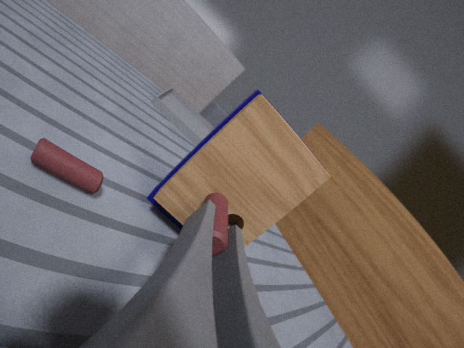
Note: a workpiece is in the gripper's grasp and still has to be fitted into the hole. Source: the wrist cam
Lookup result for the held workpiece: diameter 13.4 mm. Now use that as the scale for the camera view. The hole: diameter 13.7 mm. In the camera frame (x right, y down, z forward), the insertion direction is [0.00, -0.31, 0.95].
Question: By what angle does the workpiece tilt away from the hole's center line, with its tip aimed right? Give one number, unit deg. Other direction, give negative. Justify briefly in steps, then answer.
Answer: Tip at [216, 202]
30 mm back along its center line: [213, 232]
If it were straight, that would be at [212, 229]
The difference has a component of 1.0 px right
At about 2.21 px/mm, that's 1.0 / 2.21 = 0.5 mm
Its back end leans asin(0.5 / 30) = 1° that way, so its tip points left
=> -1

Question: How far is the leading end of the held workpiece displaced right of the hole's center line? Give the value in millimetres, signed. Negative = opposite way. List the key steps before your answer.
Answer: Tip at [216, 202], hole at [232, 223]
Gap along the axis ≈ 2.3 mm
Pushed straight in, it lands at [216, 200]
Its miss has a component of 17.6 px left
Scale that way ≈ 1.72 px/mm
Offset = 17.6 / 1.72 = 10.2 mm
=> -10.2

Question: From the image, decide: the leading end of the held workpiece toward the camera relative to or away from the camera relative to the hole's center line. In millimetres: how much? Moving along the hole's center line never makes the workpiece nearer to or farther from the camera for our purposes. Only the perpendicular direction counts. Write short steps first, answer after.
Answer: Tip at [216, 202], hole at [232, 223]
Gap along the axis ≈ 2.3 mm
Pushed straight in, it lands at [216, 200]
Its miss has a component of 22.6 px toward the camera
Scale that way ≈ 1.52 px/mm
Offset = 22.6 / 1.52 = 14.9 mm
=> Toward, 14.9 mm
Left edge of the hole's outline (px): [221, 223]
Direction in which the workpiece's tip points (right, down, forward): [-0.01, -0.37, 0.93]
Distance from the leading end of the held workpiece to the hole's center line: 18.0 mm
